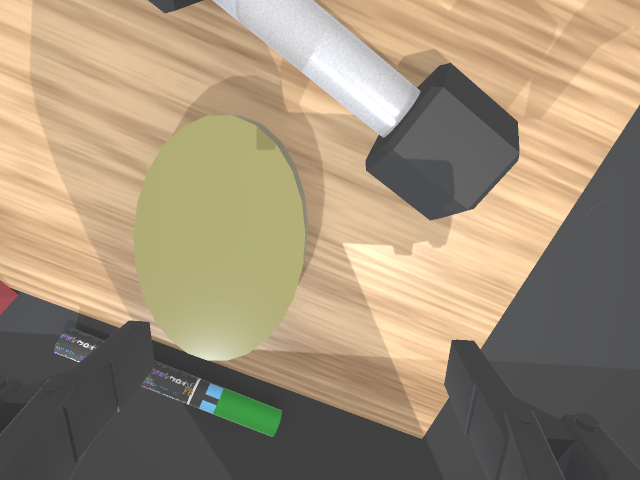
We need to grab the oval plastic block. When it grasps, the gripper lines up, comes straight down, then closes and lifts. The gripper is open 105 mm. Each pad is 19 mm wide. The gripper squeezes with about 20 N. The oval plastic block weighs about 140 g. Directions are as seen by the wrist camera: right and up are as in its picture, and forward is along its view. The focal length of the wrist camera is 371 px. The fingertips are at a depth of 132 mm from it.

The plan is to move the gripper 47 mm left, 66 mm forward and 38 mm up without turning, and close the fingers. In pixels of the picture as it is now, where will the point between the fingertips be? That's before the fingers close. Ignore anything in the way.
(217, 244)

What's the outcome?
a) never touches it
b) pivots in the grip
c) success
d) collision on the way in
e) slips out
c

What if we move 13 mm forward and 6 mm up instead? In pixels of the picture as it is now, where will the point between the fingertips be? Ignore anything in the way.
(300, 326)

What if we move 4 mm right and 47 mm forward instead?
(313, 323)

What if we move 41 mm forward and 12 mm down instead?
(303, 352)

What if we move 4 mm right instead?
(309, 353)

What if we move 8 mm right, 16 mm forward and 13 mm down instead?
(321, 373)

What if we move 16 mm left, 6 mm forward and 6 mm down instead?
(255, 365)

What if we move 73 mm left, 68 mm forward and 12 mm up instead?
(169, 293)

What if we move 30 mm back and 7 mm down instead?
(291, 413)
